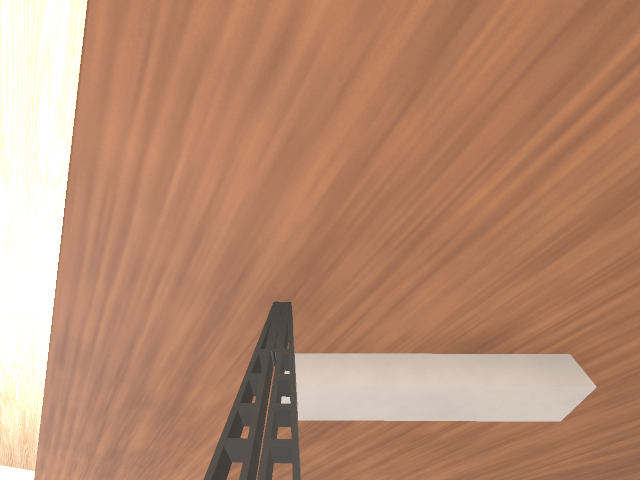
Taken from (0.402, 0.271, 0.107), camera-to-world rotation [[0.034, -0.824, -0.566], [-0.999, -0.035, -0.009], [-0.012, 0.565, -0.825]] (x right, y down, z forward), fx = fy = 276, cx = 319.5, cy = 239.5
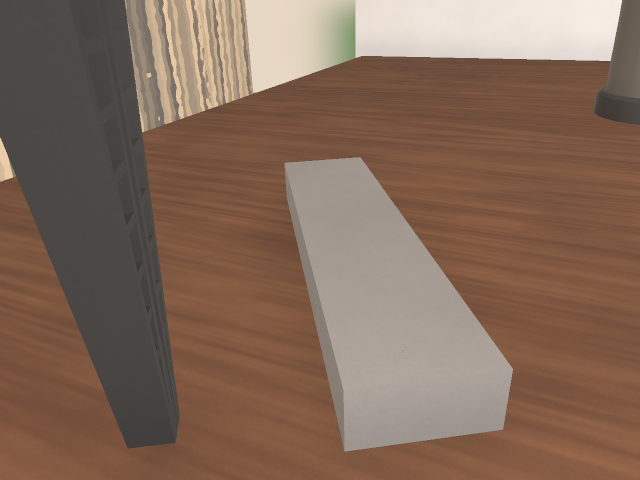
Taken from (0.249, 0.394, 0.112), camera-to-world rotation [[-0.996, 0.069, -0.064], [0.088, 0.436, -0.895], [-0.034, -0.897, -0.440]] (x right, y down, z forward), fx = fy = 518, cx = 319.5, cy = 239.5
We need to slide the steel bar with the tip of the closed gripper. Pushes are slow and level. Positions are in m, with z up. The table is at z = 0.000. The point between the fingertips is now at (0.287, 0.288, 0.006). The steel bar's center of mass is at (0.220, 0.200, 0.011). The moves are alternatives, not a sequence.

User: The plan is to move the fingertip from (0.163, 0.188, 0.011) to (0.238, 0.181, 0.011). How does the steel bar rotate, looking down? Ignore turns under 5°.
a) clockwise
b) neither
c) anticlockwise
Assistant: c

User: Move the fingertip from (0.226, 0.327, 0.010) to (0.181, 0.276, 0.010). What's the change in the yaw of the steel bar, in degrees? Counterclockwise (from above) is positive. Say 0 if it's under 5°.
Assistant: 11

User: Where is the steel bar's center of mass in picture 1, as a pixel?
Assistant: (420, 388)

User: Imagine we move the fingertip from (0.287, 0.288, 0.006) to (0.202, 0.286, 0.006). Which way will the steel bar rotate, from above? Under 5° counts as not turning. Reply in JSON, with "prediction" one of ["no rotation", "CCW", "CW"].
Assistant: {"prediction": "CCW"}

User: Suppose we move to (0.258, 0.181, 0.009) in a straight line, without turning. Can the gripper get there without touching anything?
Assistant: Yes

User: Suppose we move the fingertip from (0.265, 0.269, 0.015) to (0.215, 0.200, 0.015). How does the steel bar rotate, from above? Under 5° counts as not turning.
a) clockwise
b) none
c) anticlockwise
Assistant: c

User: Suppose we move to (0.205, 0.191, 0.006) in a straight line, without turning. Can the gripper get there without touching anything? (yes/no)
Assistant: no
